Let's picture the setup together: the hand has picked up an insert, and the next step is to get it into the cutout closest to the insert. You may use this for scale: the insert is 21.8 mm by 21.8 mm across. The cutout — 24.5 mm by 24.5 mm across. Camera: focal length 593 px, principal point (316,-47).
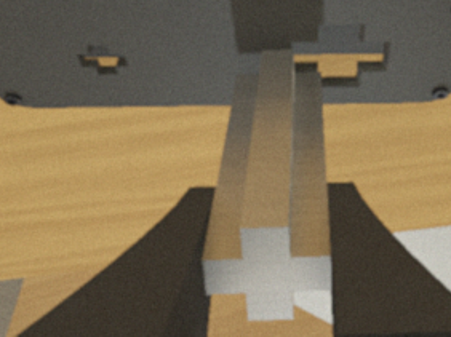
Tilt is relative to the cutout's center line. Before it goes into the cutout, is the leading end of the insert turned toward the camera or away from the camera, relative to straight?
away
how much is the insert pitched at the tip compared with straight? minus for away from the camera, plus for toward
-21°
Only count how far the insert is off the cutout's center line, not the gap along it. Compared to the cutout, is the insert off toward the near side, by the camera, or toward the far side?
Toward the far side, 5 mm.
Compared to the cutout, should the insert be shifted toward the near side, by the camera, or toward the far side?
Toward the near side, 5 mm.
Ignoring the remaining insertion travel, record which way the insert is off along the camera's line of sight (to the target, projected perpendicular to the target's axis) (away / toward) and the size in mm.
Away, 5 mm
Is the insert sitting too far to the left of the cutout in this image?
Yes
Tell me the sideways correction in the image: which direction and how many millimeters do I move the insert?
Right, 16 mm
